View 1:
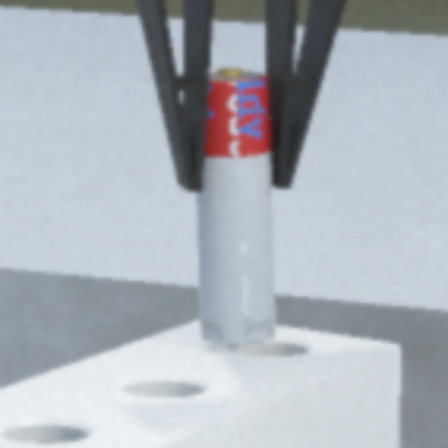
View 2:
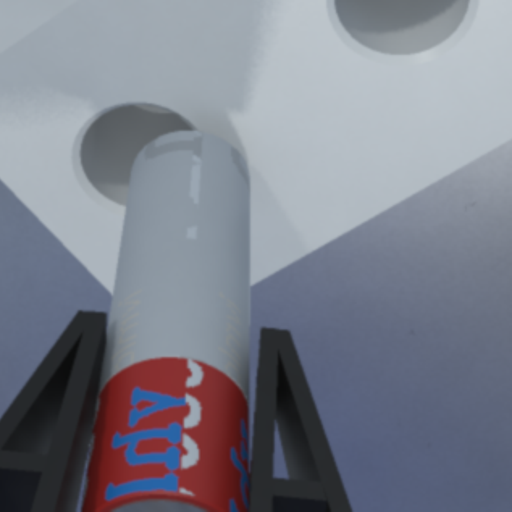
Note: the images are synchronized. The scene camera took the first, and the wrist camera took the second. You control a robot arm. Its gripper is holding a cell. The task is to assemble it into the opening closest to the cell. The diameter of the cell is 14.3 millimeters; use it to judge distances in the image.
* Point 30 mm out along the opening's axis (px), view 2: (102, 339)
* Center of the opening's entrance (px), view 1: (269, 346)
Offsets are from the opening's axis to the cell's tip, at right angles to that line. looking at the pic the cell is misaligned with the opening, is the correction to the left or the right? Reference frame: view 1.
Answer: to the right
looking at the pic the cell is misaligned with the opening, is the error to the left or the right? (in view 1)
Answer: to the left
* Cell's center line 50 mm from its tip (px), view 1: (229, 75)
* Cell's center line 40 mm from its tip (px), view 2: (169, 454)
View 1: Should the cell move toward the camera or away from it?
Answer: away
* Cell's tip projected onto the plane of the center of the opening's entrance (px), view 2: (192, 168)
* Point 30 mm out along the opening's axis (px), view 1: (272, 190)
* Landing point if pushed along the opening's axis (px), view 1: (238, 347)
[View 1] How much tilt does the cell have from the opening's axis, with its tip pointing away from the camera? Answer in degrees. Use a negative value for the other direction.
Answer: -0.8
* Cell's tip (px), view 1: (238, 337)
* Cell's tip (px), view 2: (190, 178)
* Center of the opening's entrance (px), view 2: (141, 162)
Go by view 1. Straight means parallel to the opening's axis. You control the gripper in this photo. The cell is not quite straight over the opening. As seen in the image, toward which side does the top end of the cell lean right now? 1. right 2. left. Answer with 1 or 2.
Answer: 2
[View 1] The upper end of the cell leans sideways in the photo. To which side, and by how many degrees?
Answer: Left, 2.9°
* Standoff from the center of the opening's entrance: 2.0 mm
